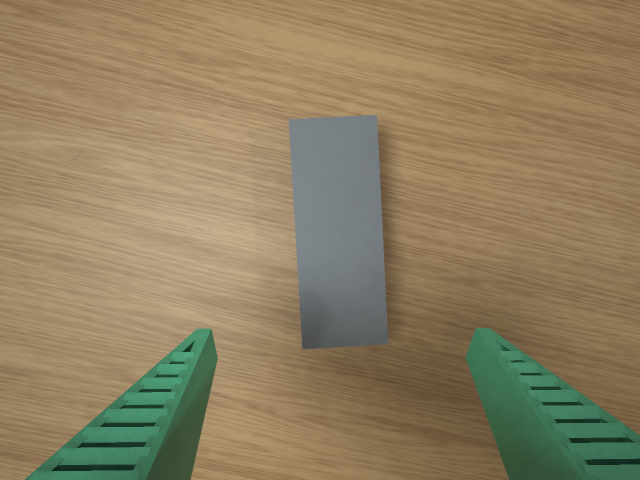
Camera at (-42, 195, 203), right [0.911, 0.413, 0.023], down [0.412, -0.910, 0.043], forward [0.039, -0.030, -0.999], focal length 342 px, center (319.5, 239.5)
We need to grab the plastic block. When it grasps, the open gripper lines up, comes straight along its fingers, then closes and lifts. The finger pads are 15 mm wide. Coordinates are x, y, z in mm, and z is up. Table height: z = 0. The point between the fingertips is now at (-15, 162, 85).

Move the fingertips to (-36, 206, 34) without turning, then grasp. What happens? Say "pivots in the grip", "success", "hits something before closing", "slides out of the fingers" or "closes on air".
closes on air
